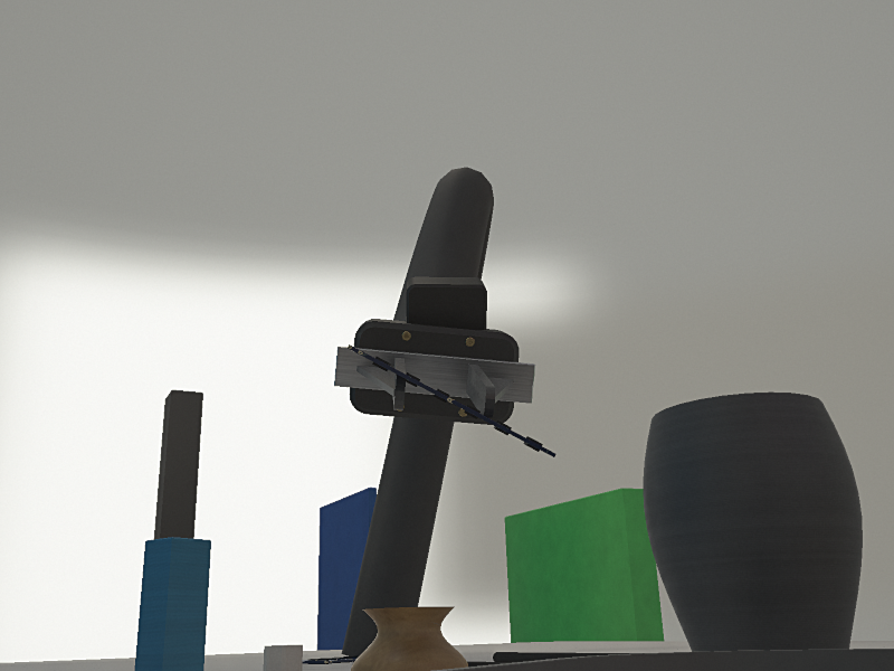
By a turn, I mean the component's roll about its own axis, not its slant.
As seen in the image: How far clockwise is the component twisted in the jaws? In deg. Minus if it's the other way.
23

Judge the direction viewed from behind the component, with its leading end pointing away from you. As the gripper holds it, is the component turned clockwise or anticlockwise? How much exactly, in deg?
Anticlockwise, 23°
